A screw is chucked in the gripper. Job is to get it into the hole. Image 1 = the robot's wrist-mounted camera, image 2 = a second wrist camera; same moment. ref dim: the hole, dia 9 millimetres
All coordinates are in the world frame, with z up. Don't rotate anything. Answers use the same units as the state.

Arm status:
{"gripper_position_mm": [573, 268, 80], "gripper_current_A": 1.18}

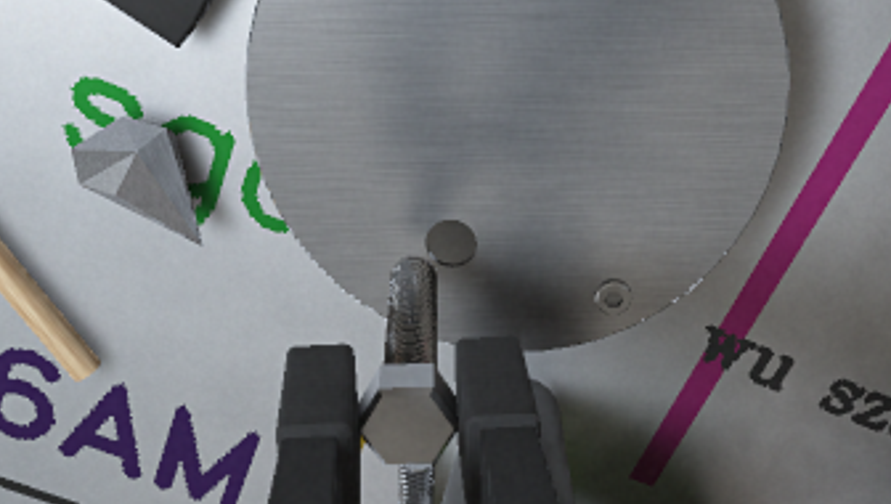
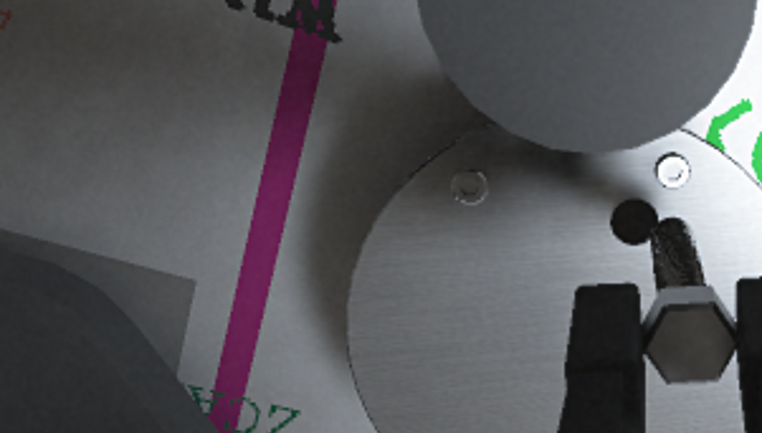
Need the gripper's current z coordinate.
80 mm
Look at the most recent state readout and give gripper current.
1.18 A
